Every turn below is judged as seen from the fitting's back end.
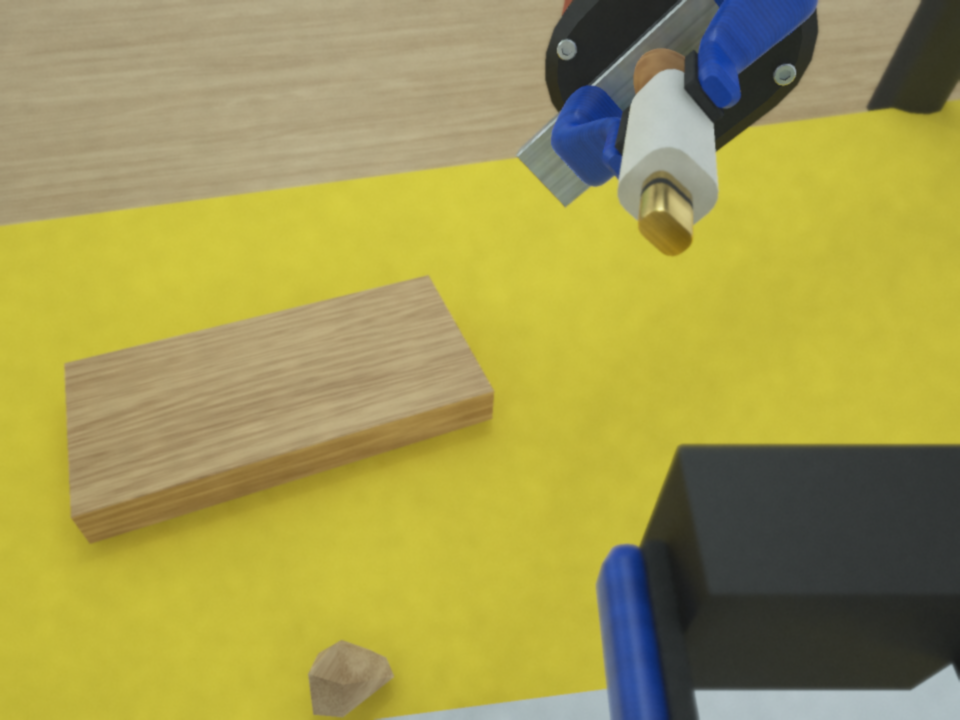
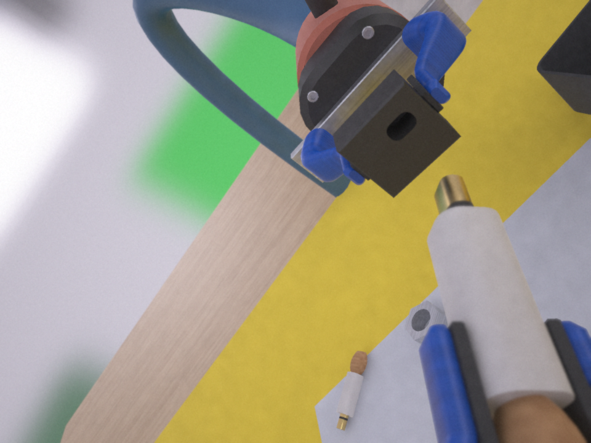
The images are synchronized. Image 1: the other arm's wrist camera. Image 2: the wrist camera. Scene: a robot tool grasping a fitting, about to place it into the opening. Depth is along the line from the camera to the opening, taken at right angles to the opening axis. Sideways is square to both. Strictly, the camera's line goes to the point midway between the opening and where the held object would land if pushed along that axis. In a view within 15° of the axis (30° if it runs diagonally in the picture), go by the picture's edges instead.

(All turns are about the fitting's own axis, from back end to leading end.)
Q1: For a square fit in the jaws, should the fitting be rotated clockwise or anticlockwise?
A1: anticlockwise
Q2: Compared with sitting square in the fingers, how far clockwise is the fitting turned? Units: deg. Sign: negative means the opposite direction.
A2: 5
